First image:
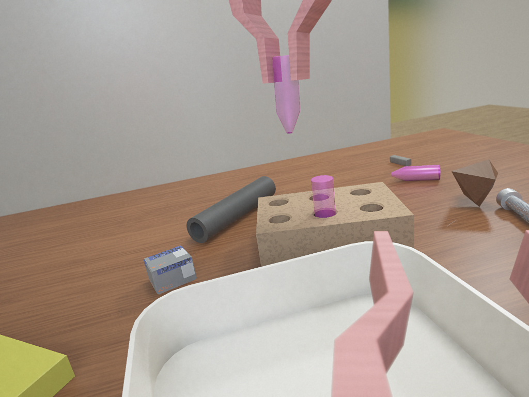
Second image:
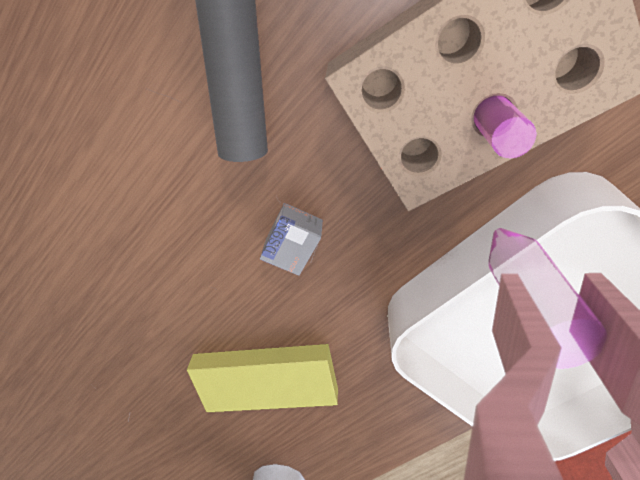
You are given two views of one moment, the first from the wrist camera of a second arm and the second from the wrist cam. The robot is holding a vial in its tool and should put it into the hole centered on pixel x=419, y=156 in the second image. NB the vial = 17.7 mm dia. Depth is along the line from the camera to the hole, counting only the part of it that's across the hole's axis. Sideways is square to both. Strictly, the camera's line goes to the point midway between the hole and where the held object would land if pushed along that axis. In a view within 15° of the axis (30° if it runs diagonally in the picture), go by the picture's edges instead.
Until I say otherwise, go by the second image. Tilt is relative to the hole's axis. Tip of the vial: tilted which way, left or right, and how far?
3° to the left
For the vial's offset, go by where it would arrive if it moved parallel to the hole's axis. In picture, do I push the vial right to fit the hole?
No
